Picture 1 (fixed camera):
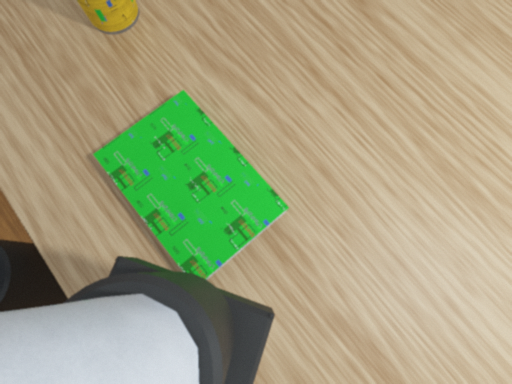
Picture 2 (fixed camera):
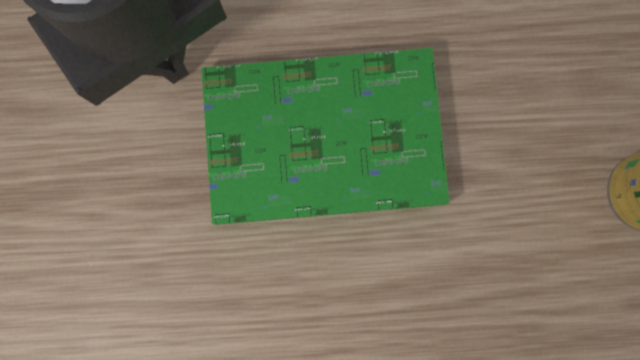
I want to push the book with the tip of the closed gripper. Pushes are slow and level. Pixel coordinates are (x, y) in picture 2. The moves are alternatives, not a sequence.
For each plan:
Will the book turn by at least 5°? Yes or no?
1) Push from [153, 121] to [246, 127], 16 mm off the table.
No
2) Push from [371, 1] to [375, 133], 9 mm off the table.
Yes
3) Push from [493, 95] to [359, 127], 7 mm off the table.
No
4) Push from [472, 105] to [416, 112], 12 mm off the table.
No
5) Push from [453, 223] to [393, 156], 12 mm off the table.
Yes
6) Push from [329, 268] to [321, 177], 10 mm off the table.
No
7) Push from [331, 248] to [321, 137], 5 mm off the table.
No
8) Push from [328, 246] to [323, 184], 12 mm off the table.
No
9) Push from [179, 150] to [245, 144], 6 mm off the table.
No
